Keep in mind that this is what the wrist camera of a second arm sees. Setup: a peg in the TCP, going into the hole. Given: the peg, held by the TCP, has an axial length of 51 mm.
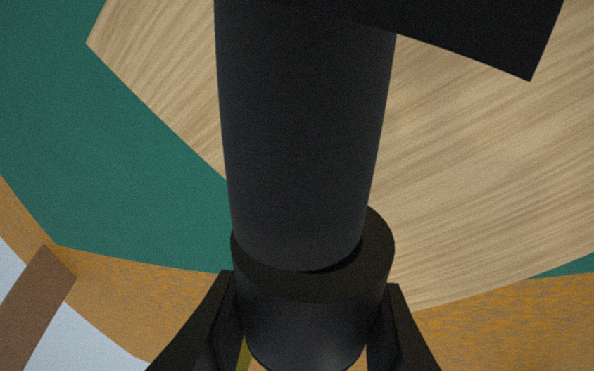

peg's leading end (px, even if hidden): [297, 225]
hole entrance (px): [313, 236]
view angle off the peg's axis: 45°
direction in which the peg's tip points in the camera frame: [-0.06, 0.83, 0.56]
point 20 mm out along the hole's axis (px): [322, 116]
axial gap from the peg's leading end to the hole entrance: 10.5 mm
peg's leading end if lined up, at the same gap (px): [317, 179]
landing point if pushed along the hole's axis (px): [295, 283]
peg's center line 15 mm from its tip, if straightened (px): [302, 100]

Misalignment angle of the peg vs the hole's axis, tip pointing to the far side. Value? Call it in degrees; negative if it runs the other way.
3

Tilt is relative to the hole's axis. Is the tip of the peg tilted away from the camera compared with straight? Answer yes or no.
yes

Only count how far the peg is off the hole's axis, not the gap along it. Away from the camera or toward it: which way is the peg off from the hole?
toward

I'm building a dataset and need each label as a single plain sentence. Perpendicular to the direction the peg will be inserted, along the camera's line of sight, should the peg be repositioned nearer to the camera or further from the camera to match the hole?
It should be repositioned further from the camera.

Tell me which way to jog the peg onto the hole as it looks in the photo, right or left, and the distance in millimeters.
Right, 2.2 millimeters
